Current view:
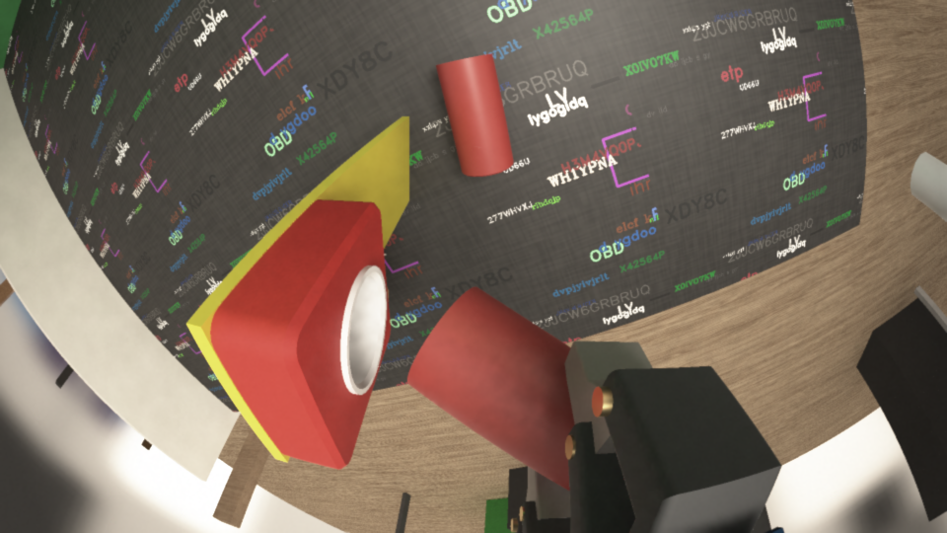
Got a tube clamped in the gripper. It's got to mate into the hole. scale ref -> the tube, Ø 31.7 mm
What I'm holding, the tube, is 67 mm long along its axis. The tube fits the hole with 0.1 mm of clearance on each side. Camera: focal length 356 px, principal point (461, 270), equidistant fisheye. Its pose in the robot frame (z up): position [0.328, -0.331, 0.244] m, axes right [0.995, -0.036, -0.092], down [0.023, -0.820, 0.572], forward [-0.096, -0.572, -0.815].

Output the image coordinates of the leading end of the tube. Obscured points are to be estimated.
(444, 336)
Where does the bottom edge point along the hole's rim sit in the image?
(363, 384)
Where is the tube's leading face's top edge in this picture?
(477, 287)
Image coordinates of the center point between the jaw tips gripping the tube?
(575, 407)
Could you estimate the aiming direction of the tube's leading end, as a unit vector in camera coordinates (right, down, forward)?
[-0.81, -0.52, 0.26]
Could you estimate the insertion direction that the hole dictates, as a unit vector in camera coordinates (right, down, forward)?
[-0.99, -0.10, 0.04]
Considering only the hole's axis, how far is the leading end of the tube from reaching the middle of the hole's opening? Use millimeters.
22.6 mm
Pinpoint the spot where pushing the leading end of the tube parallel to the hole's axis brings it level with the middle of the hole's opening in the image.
(363, 326)
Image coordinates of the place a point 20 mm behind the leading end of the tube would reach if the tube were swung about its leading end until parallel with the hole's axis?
(519, 344)
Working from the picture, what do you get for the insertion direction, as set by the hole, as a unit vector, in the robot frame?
[-1.00, 0.09, 0.00]
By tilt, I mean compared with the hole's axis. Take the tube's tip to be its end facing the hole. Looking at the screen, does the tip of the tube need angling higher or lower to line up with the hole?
Lower
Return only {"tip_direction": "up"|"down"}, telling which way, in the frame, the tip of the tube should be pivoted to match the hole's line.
{"tip_direction": "down"}
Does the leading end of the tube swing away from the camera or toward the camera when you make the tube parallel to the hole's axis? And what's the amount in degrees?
9 deg toward
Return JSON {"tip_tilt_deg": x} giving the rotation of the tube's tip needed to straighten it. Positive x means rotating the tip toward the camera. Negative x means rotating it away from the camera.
{"tip_tilt_deg": 9}
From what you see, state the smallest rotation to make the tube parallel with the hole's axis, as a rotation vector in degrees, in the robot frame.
[2, 26, 14]
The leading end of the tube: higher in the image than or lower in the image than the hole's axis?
Higher
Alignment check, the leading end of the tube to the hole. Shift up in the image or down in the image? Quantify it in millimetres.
0.8 mm down
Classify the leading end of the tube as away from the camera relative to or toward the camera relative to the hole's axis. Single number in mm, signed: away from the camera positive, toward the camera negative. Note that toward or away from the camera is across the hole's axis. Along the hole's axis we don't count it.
-6.5
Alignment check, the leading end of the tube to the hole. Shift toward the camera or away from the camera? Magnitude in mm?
6.5 mm away
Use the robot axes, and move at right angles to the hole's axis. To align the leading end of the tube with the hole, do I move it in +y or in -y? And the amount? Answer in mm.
5.3 mm -y
